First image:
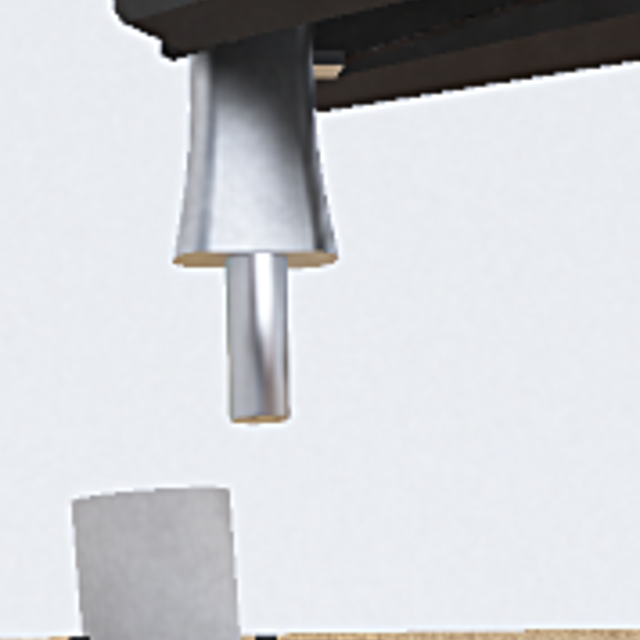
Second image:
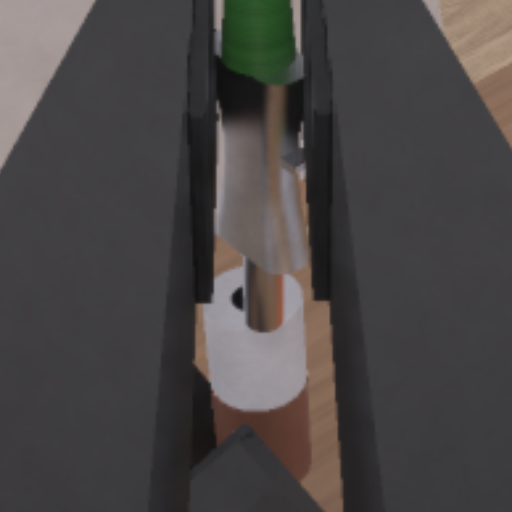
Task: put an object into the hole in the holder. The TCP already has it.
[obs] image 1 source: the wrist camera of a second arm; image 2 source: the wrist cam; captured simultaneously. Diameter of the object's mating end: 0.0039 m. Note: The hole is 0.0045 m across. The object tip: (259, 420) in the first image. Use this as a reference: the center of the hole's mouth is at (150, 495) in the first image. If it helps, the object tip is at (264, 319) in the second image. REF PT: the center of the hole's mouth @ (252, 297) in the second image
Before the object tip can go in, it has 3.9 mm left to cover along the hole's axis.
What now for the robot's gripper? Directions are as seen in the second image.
Swing the object's back end 2 degrees left and 2 degrees away from the camera, pivoting on its leading end. Move the object 1 mm left and 8 mm away from the camera. Then slide it straight in.
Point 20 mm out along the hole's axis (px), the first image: (124, 180)
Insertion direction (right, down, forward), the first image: [0.08, 0.99, 0.09]
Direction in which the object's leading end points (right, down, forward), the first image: [0.03, 1.00, 0.07]
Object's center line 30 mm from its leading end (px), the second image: (258, 62)
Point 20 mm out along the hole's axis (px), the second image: (239, 138)
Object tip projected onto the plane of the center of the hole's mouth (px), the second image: (266, 349)
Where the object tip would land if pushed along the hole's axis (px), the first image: (264, 483)
